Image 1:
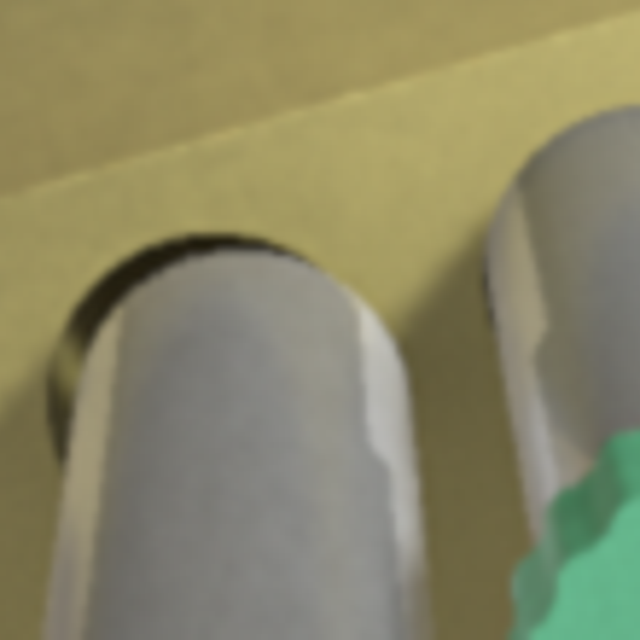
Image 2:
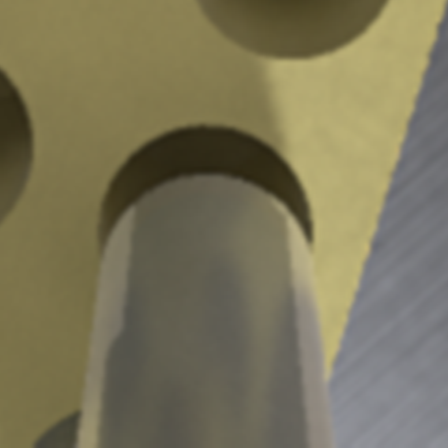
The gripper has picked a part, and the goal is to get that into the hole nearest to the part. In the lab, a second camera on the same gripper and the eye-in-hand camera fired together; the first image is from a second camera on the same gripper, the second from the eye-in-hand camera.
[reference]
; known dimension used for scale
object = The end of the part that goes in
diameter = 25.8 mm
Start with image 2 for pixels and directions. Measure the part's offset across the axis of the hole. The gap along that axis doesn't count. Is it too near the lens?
No
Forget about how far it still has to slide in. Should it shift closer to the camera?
Yes
